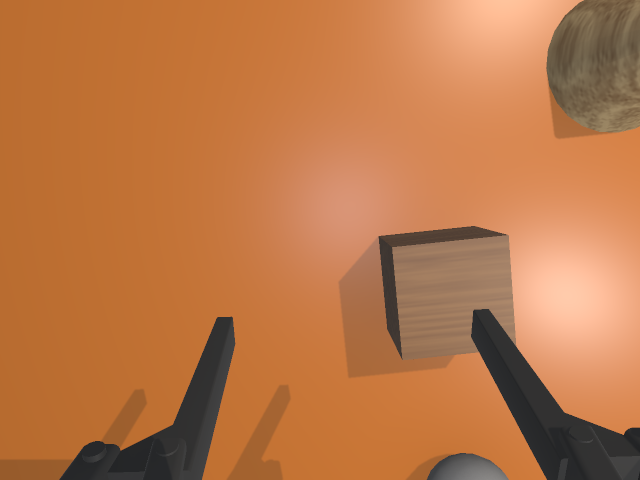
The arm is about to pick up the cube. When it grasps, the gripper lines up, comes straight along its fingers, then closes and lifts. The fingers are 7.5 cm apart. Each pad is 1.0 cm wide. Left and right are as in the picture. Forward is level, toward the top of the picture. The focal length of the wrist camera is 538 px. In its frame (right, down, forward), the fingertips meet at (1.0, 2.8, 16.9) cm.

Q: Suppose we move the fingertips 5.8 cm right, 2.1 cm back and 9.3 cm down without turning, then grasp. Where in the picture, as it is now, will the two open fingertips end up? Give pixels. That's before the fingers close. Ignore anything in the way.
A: (380, 320) and (532, 316)

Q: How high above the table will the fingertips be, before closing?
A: 6.9 cm

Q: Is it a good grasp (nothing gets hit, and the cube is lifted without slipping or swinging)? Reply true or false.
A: false
